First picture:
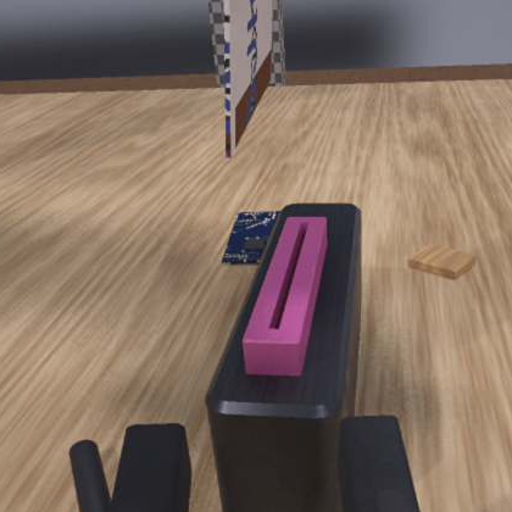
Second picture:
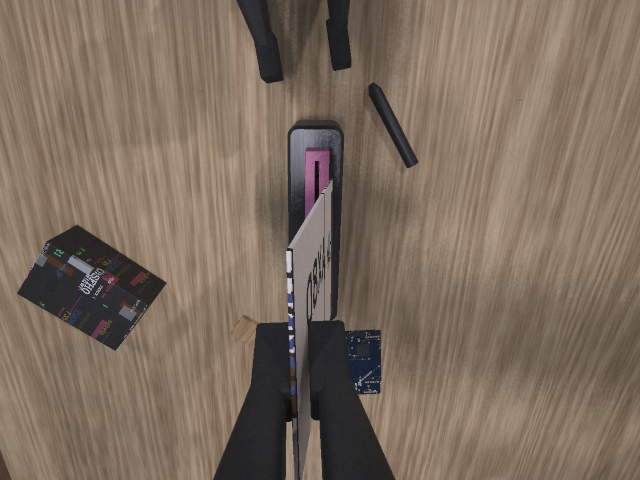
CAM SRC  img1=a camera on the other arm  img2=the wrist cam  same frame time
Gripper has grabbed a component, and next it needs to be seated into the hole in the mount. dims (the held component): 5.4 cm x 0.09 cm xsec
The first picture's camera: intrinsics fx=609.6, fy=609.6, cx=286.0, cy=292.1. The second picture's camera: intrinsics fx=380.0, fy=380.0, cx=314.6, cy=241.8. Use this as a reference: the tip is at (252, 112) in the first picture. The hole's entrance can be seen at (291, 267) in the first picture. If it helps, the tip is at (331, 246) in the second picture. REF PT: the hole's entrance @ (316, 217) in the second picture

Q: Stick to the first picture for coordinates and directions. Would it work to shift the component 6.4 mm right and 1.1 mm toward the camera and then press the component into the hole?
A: Not yet. Tilt the component's back end 5° left and 5° away from the camera, pivoting on its tip. Then make that move, and push it straight in.
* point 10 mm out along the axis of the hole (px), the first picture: (289, 228)
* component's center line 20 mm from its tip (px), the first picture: (253, 9)
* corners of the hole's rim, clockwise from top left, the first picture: (301, 223), (308, 223), (279, 328), (268, 328)
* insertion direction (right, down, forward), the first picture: [0.06, 0.87, 0.48]
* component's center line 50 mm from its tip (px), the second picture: (316, 302)
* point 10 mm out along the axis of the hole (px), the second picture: (315, 224)
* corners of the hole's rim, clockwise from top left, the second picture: (314, 161), (319, 161), (317, 268), (313, 268)
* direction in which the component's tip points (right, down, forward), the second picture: [0.12, -0.30, 0.95]
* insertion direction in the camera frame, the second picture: [0.02, -0.37, 0.93]
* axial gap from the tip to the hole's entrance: 36.7 mm
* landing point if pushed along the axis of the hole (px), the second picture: (329, 218)
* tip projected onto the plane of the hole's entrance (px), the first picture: (265, 266)
